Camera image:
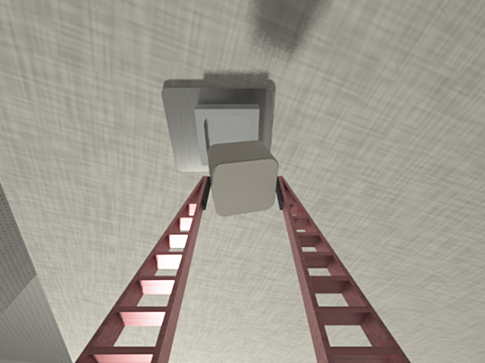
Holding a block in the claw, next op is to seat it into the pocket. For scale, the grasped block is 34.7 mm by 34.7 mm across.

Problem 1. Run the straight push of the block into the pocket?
Not yet. Swing the block's rear end 13.0 degrees to the left, pivoting on its leading end. Shift the block 7.8 mm to the left and 0.5 mm nearer to the camera. Then push it straight in.
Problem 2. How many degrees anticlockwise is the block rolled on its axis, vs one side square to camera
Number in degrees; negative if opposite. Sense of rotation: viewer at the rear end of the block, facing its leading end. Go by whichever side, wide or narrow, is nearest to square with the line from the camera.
-19.1
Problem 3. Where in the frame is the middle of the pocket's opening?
[228, 139]
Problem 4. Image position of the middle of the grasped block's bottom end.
[236, 167]
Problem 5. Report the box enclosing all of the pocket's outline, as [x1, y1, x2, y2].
[202, 116, 251, 160]
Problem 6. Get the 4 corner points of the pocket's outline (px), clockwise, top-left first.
[202, 116], [251, 116], [250, 160], [207, 160]
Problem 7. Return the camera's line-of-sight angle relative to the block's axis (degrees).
31.1
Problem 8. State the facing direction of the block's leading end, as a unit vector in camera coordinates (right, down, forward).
[-0.23, -0.55, 0.80]
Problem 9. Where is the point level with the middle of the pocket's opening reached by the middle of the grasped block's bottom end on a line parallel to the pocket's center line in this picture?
[237, 141]
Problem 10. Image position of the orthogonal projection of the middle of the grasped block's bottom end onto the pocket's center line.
[224, 165]
